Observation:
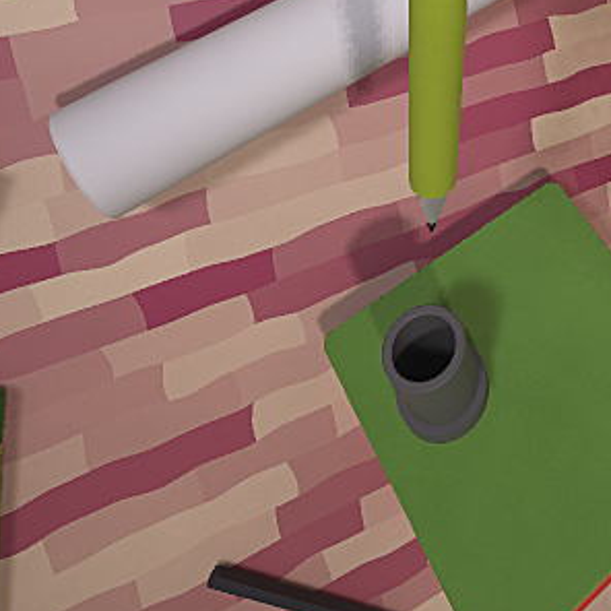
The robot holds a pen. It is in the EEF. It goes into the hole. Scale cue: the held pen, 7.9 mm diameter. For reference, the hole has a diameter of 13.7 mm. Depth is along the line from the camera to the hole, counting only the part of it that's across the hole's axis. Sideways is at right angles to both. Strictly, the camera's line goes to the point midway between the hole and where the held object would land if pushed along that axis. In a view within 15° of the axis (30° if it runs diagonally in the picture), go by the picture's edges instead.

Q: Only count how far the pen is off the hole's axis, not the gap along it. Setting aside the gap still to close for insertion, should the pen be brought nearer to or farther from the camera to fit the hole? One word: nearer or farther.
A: nearer
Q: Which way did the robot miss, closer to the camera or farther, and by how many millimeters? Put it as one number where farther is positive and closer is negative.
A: +3.5 mm
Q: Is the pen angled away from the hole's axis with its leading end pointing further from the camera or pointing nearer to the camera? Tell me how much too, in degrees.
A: nearer, 3°
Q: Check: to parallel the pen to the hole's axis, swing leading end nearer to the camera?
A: no
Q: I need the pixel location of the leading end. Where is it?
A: (431, 229)
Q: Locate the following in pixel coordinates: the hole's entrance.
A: (423, 346)
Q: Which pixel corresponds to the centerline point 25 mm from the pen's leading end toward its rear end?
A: (433, 149)
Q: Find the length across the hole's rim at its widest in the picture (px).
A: 71 px
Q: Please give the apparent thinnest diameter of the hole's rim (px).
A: 60 px
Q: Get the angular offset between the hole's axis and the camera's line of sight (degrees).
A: 19°
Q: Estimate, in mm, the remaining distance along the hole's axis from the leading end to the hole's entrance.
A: 43.7 mm
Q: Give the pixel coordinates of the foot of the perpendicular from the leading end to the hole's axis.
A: (388, 271)
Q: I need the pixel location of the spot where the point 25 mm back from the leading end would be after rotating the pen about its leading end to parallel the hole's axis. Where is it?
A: (410, 166)
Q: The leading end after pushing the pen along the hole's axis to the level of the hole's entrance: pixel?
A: (457, 310)
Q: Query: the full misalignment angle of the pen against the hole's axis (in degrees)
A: 10°
